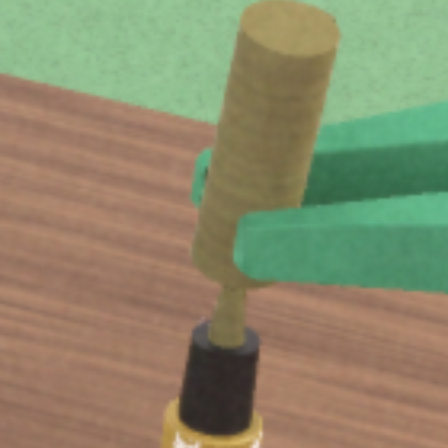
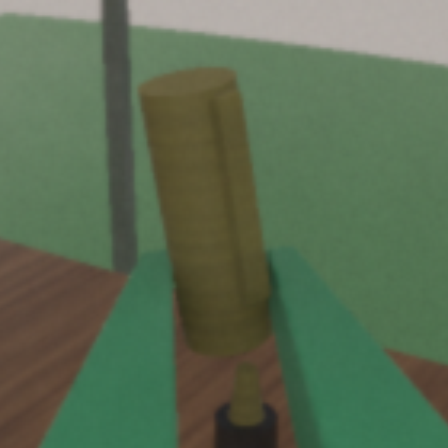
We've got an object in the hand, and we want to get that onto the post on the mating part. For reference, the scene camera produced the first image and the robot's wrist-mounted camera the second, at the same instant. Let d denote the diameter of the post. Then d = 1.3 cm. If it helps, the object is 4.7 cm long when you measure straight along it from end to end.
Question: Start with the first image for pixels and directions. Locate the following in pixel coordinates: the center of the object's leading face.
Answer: [237, 261]
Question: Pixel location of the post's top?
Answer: [234, 284]
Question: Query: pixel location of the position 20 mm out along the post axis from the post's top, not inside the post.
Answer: [249, 178]
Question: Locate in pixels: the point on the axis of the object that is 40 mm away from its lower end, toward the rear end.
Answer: [282, 61]
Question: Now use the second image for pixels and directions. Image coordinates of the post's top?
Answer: [246, 367]
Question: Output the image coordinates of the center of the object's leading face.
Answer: [229, 334]
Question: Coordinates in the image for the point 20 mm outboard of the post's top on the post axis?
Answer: [248, 266]
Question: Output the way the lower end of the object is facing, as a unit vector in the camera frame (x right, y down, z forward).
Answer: [0.16, 0.91, 0.38]
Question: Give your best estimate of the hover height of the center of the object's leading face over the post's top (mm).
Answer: 6.2 mm
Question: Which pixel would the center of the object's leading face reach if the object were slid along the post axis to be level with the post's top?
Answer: [228, 364]
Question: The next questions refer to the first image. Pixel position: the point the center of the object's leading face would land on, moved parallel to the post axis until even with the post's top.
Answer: [232, 293]
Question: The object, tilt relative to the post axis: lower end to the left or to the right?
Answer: left
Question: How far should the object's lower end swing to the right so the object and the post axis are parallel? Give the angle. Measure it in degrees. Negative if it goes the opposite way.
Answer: 3
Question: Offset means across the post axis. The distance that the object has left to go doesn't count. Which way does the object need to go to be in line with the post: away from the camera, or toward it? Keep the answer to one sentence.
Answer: It needs to go away from the camera.
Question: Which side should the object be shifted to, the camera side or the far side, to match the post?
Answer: The far side, 3.4 mm.
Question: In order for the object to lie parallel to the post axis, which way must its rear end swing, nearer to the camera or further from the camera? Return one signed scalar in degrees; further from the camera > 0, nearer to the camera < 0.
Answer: 8
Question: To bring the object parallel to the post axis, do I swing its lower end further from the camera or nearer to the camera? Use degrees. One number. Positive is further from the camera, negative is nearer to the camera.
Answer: -8
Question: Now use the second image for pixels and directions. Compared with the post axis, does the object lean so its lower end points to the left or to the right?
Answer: right
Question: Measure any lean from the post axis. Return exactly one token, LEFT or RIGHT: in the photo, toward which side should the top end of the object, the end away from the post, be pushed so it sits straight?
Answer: RIGHT
